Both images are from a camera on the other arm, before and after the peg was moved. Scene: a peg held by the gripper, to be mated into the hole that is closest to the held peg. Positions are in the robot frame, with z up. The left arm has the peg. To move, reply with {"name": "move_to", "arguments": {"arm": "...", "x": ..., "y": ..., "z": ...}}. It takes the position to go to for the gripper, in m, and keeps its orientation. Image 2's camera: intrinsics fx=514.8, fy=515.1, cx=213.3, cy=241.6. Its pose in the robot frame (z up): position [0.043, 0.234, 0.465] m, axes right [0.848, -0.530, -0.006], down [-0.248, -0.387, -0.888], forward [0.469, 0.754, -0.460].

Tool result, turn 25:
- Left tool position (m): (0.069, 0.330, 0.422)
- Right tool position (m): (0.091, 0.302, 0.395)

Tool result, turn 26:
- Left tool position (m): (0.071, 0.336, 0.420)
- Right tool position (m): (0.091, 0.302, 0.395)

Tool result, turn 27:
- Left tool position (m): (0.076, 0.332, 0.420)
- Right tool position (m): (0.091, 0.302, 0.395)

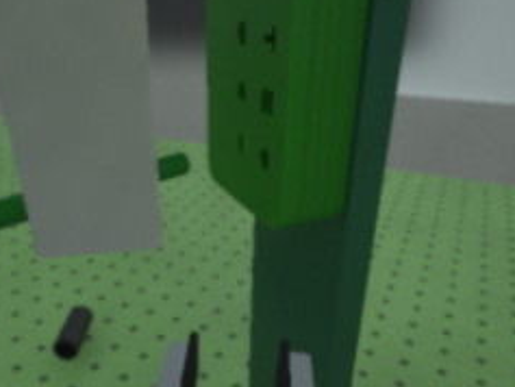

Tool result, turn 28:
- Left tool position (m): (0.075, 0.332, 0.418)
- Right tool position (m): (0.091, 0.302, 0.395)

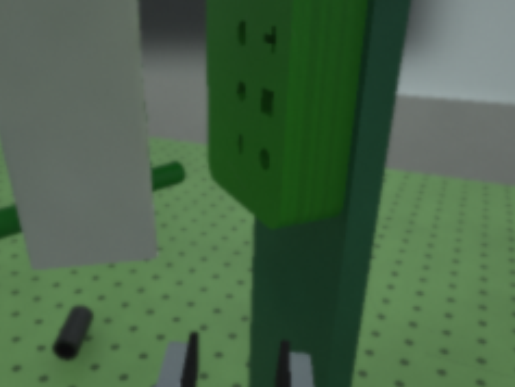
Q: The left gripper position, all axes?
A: (0.075, 0.332, 0.418)

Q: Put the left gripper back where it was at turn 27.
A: {"name": "move_to", "arguments": {"arm": "left", "x": 0.076, "y": 0.332, "z": 0.420}}
